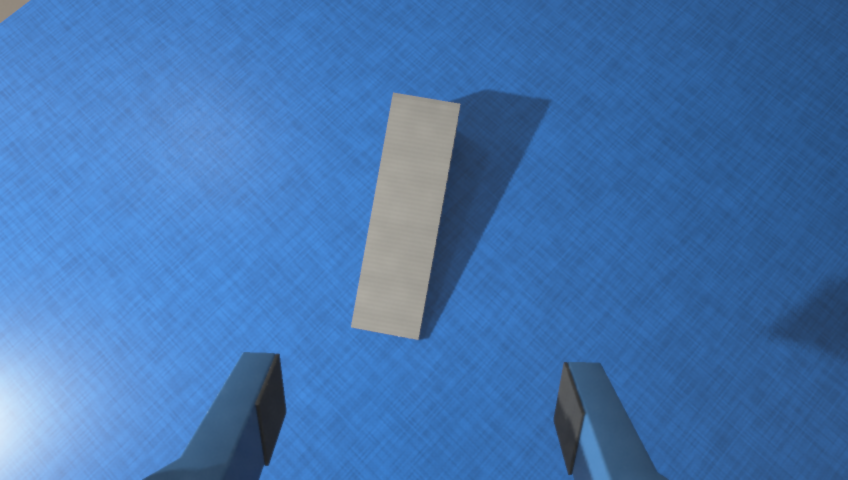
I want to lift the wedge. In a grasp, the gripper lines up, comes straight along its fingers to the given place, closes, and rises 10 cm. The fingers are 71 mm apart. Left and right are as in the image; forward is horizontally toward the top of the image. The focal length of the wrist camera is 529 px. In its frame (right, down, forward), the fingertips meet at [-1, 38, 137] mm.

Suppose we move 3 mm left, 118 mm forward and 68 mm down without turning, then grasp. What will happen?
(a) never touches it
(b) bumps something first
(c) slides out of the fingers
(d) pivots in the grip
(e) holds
a
